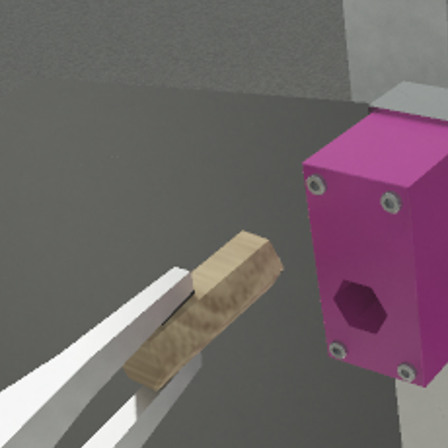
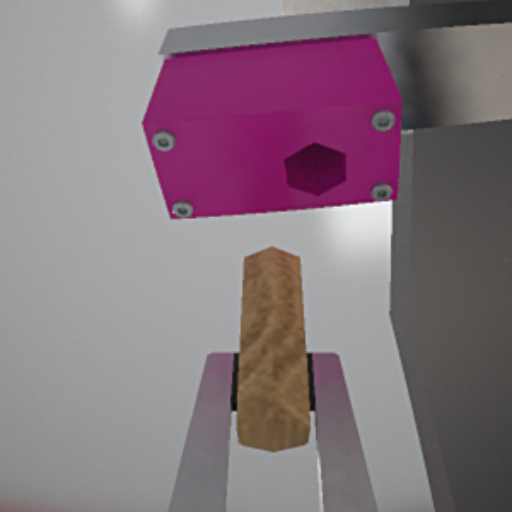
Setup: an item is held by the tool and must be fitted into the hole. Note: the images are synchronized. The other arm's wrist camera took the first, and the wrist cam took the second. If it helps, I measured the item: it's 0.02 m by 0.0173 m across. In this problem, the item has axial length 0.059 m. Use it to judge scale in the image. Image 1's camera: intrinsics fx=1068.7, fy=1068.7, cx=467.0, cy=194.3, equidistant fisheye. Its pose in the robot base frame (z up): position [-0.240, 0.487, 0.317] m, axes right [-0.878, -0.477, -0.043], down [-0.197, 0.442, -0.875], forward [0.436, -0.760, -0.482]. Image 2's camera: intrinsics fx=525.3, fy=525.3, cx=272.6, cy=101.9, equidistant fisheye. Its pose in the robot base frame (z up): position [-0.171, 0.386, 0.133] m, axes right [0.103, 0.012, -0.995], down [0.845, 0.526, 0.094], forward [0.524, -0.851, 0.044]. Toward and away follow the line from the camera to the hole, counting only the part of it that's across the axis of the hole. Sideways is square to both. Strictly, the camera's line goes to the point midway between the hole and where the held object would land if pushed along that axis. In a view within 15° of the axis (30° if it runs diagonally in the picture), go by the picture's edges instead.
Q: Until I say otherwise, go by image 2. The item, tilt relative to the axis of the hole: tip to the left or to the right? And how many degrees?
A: 0.1° right
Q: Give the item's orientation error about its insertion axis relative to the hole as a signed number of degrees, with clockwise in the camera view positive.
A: 6.0°
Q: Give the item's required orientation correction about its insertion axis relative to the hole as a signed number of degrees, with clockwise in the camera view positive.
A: -6.0°
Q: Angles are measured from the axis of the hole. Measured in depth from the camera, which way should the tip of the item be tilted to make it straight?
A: Toward the camera
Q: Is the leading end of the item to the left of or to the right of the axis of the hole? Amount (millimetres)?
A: 15.0 mm left
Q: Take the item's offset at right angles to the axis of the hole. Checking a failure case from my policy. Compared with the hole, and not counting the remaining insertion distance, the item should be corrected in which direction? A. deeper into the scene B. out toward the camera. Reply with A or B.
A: B
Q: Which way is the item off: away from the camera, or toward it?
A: away
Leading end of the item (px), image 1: (259, 256)
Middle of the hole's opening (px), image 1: (360, 307)
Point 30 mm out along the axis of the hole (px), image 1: (303, 360)
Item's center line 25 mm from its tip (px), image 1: (211, 298)
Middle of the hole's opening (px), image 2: (316, 170)
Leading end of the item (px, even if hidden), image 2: (272, 266)
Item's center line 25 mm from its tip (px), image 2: (272, 329)
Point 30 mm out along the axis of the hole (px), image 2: (325, 246)
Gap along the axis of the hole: 9.6 mm
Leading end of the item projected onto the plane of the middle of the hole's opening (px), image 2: (271, 243)
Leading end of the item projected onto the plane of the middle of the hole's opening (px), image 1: (277, 242)
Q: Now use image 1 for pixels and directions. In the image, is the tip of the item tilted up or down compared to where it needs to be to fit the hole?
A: up
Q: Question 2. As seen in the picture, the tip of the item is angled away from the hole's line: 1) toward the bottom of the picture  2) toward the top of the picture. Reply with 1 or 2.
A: 2
